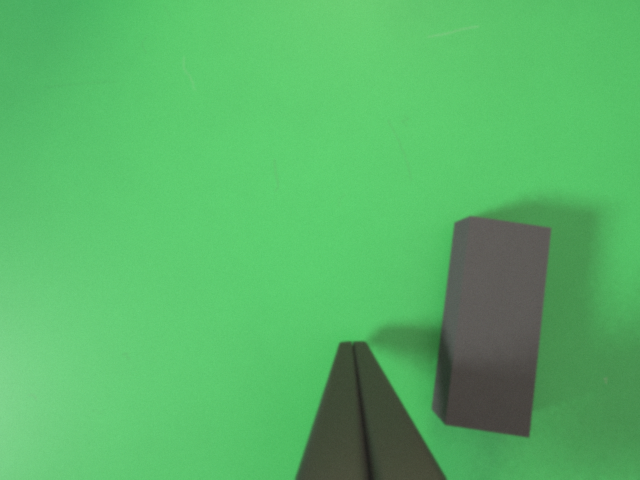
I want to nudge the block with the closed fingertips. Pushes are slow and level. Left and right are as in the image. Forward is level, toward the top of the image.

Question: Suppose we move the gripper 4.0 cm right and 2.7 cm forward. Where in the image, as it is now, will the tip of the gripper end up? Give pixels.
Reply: [484, 253]

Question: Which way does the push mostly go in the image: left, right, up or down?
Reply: right

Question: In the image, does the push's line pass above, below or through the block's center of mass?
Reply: Above it

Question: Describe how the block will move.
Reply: It slides, and turns clockwise by about 15° (seen from above).
